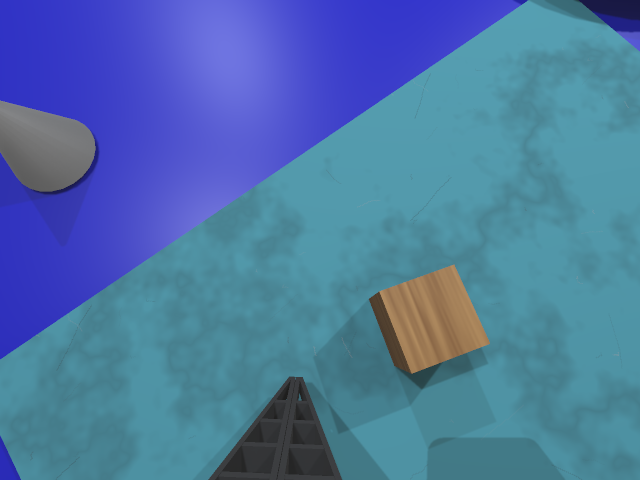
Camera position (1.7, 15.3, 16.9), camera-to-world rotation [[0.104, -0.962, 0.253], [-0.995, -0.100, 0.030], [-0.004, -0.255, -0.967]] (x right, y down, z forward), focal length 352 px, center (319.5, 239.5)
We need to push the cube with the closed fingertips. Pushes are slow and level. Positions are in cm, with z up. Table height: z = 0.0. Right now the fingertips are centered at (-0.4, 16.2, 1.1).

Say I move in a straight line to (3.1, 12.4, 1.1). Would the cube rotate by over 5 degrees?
Yes
